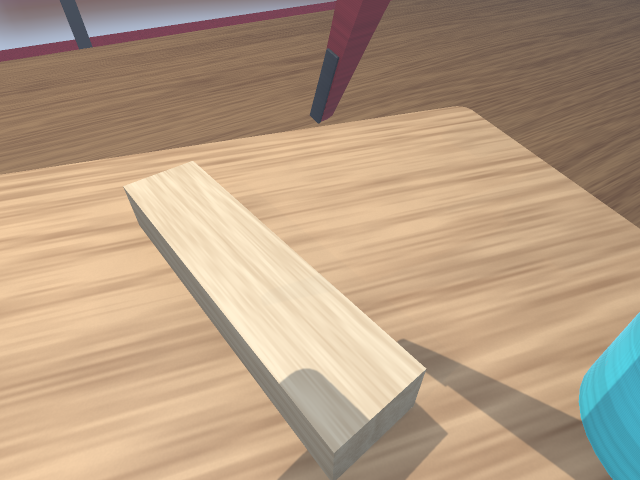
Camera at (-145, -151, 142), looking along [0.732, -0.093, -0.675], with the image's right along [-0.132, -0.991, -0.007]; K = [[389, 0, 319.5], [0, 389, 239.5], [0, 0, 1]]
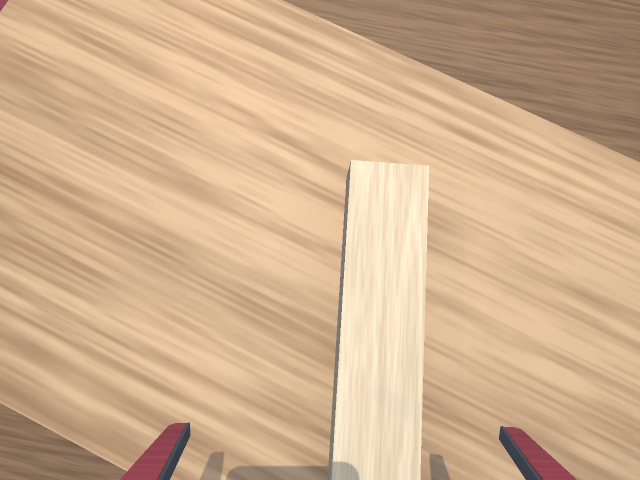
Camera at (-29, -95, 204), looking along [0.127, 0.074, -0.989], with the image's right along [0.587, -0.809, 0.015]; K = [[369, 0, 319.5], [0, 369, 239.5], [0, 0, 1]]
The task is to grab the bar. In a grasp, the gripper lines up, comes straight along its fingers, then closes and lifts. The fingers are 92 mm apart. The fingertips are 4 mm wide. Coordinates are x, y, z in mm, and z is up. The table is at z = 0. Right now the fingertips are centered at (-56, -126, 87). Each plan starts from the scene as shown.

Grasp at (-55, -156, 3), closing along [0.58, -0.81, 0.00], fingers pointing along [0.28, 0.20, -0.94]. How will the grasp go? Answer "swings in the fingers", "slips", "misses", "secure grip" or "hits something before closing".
secure grip

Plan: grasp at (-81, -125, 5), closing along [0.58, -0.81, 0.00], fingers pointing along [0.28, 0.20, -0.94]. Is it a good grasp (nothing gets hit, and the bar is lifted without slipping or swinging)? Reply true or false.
false

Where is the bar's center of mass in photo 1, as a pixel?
(243, 277)

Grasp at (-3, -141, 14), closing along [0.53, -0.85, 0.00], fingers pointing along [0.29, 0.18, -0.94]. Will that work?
Yes.

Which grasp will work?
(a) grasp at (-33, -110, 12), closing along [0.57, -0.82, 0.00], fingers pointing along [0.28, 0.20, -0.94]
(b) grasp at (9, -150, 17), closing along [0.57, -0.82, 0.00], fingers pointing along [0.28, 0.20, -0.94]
(a)

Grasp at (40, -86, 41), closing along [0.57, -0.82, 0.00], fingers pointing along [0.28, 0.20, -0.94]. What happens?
The fingers miss it, and close on air.

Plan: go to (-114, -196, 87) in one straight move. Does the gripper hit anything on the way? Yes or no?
No

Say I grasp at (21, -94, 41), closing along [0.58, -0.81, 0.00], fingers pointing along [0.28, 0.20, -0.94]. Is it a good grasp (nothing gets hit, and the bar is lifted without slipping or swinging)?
No.

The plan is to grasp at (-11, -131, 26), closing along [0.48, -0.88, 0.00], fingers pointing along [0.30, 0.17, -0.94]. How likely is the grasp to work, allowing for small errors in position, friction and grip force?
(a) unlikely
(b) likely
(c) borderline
c

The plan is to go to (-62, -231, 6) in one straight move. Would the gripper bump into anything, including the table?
Yes.
